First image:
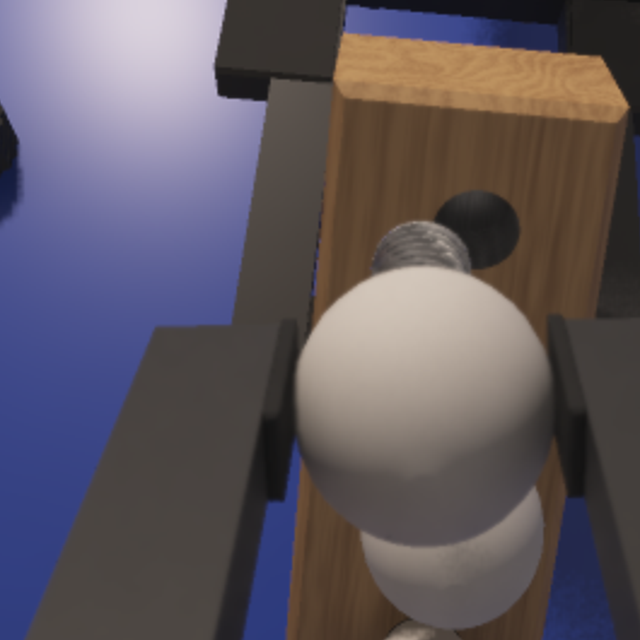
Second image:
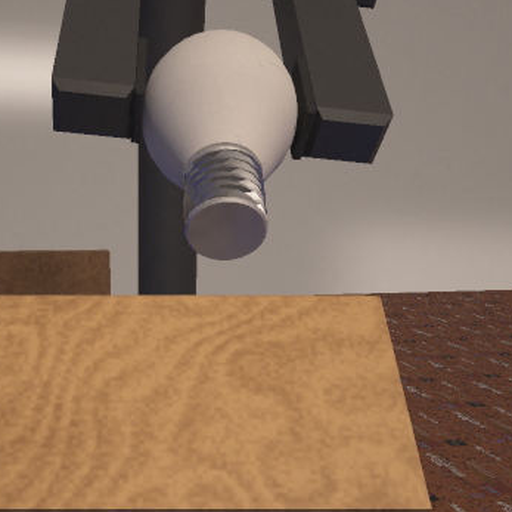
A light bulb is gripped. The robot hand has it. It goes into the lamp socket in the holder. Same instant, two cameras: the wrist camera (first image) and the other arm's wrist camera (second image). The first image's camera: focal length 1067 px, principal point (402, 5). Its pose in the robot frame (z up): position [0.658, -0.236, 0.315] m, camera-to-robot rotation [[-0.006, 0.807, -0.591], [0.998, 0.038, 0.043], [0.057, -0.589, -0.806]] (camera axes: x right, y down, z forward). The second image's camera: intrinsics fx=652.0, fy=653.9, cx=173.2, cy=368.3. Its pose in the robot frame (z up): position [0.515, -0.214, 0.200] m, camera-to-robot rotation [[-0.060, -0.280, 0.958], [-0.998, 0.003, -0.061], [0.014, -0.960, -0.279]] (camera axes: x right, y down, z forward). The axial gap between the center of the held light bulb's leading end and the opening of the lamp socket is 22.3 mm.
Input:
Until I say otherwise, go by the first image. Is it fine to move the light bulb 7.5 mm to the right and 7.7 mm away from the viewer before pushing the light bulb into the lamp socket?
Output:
Yes. It's already straight, so go ahead.
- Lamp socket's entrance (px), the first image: (476, 230)
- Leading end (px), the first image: (420, 263)
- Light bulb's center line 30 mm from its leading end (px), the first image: (424, 421)
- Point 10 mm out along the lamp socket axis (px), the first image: (480, 265)
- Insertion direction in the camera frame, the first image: [0.01, -0.26, 0.96]
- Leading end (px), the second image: (226, 232)
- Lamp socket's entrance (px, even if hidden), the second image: (162, 391)
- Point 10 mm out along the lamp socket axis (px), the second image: (163, 329)
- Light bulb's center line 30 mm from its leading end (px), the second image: (217, 106)
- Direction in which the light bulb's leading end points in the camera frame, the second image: [0.00, 0.82, -0.58]
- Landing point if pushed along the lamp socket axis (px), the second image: (235, 362)
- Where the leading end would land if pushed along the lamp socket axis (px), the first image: (419, 185)
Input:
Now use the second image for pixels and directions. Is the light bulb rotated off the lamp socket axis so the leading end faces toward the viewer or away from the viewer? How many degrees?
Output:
0 deg
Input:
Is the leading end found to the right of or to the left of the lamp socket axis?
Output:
Right
